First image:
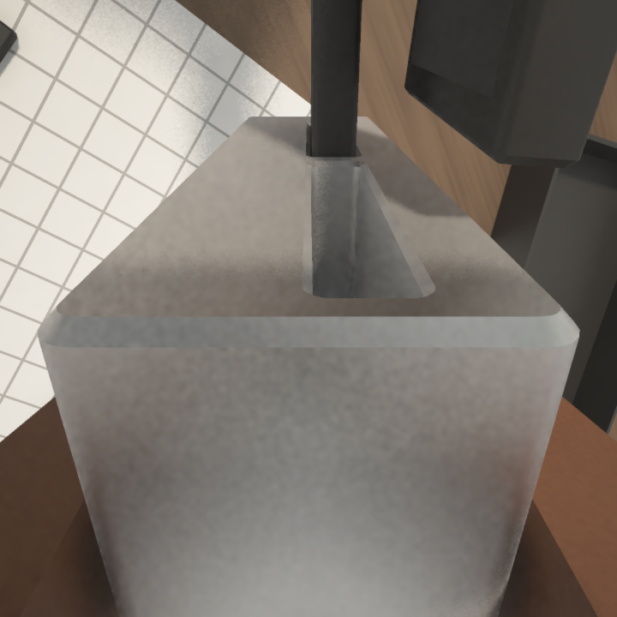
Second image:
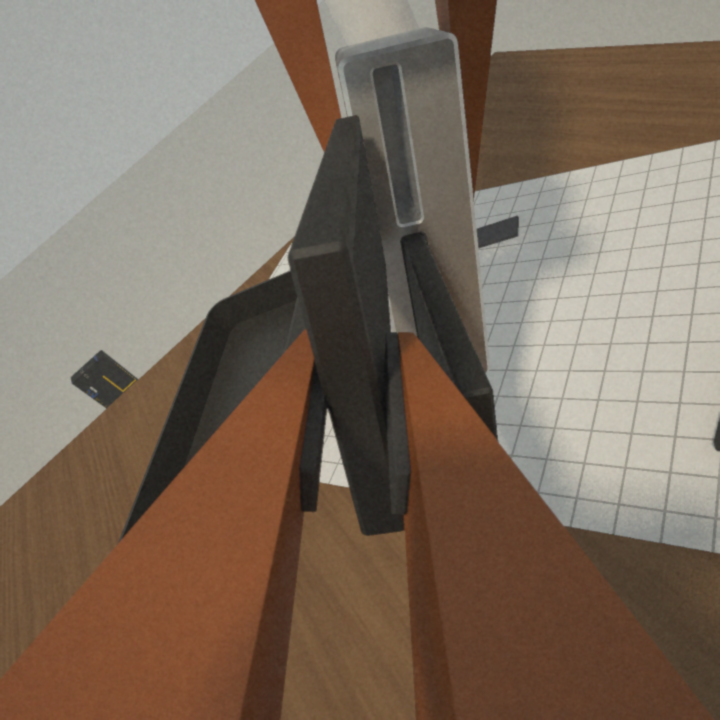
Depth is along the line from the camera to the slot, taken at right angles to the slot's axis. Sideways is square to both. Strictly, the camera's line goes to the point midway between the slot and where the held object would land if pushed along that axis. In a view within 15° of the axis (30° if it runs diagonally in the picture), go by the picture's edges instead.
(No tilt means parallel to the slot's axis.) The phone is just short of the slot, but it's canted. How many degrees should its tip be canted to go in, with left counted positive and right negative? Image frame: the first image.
-4°
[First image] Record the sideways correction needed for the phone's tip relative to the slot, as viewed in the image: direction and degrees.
Right, 4°
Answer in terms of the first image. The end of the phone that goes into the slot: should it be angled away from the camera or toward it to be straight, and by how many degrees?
Toward the camera, 3°
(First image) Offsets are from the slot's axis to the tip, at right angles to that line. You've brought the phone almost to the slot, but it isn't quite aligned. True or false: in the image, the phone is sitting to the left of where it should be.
False
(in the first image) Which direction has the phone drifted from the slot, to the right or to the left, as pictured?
It has drifted to the right.
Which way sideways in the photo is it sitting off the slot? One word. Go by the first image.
right
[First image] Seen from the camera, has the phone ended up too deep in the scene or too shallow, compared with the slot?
Too deep
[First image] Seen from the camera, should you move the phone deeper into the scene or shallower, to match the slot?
Shallower
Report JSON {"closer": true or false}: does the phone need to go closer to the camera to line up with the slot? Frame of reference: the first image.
{"closer": true}
